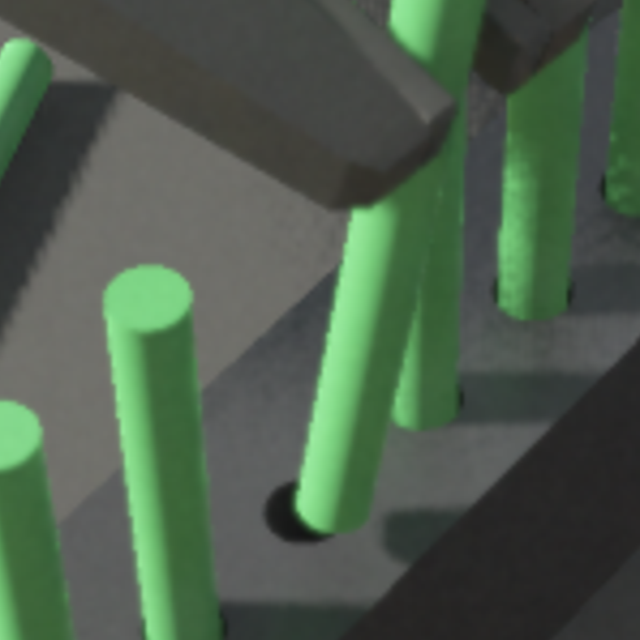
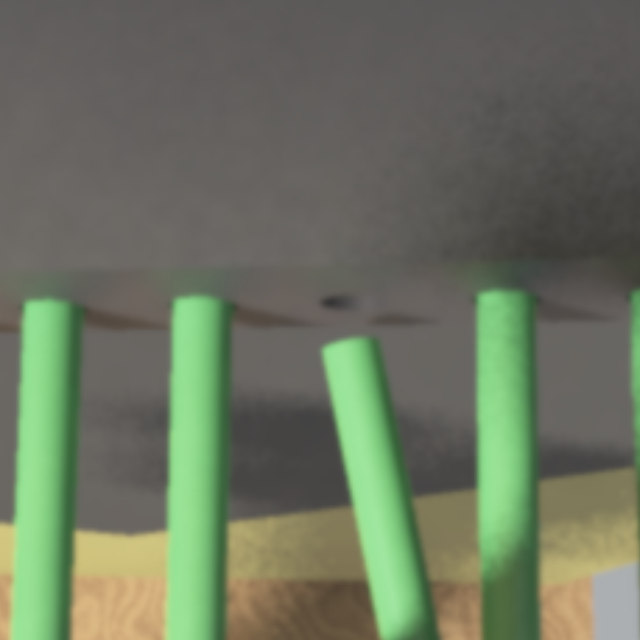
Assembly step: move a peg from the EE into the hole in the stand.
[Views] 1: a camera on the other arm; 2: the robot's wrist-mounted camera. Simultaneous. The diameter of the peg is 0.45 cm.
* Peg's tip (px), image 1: (333, 507)
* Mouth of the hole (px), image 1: (305, 511)
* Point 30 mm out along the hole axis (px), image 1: (289, 129)
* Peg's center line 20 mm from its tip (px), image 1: (390, 236)
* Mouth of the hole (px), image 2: (354, 303)
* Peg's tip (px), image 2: (351, 344)
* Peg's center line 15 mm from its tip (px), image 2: (389, 531)
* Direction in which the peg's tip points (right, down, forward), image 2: [-0.21, -0.97, 0.16]
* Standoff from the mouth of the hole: 2.7 mm
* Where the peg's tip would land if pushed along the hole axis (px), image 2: (351, 311)
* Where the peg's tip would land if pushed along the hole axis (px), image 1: (334, 536)

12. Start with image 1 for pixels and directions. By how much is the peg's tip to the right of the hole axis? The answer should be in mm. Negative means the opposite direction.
1.7

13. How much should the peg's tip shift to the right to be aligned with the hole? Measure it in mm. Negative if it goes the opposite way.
-1.7

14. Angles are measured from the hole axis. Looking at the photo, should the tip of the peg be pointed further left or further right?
It should be pointed further right.

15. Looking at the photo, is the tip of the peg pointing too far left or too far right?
It's pointing too far left.

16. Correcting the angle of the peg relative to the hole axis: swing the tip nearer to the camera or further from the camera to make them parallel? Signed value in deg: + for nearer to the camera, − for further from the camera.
-6

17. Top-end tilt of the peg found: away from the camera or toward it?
The top end is tilted 6° away from the camera.

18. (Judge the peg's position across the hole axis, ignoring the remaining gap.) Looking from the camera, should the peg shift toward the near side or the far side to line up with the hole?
Far side

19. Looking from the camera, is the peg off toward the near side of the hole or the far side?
Near side
